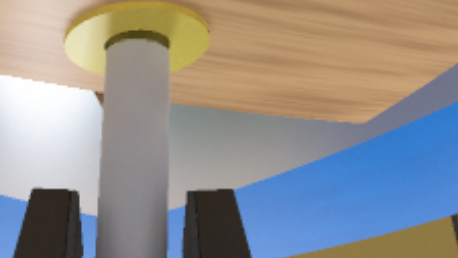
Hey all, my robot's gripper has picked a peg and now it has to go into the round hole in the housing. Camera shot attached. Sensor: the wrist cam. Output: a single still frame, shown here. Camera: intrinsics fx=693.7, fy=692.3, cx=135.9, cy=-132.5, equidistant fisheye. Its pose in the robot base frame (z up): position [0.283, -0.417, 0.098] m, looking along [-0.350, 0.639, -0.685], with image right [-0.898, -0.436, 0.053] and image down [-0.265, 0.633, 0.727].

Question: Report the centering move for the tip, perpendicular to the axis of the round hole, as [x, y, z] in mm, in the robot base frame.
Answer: [0.1, 0.1, 0.0]
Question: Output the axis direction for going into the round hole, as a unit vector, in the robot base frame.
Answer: [0.00, 0.00, -1.00]
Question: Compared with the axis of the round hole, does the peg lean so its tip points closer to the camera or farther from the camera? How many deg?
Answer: 4° closer
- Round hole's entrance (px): [137, 46]
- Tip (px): [138, 49]
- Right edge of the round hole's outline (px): [170, 44]
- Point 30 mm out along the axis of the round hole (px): [149, 242]
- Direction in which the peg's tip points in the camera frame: [0.03, -0.78, 0.63]
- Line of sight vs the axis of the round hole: 62°
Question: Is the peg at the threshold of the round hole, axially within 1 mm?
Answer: Yes
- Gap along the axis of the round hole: 0.6 mm
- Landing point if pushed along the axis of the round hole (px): [137, 46]
